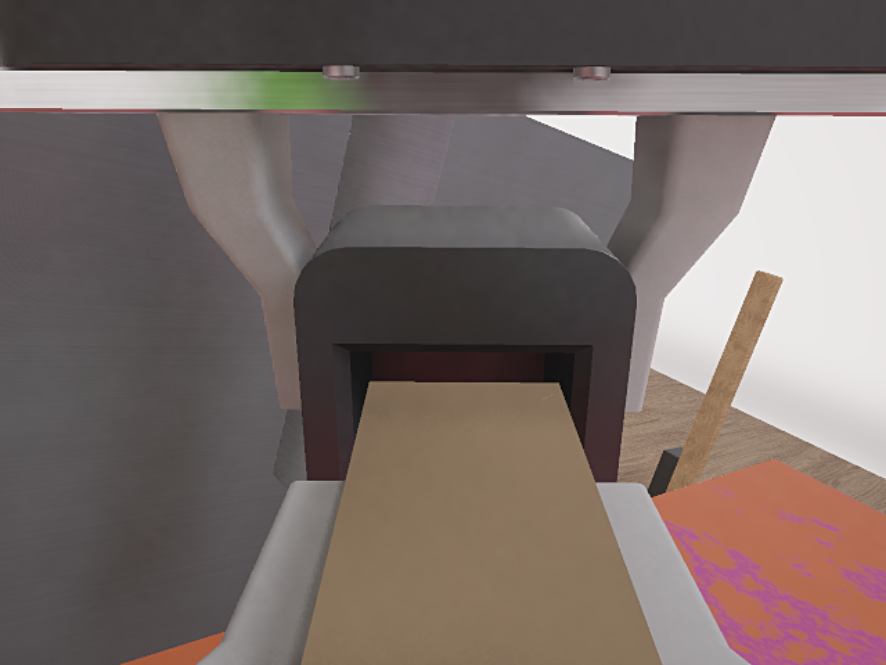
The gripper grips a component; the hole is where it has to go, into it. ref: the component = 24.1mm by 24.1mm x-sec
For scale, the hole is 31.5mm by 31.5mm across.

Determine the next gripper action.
Move the component 0.003 m to the far side. Then slide it straight in.
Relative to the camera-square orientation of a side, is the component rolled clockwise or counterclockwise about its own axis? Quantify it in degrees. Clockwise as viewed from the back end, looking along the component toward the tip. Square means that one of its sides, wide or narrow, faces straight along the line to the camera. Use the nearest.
3° clockwise
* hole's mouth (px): (460, 457)
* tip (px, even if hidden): (462, 460)
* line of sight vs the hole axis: 32°
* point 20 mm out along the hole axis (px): (463, 549)
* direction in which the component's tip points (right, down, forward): [0.01, -0.35, 0.94]
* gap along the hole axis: 0.006 m
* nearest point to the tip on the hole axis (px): (461, 480)
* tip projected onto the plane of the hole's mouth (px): (461, 437)
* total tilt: 0°
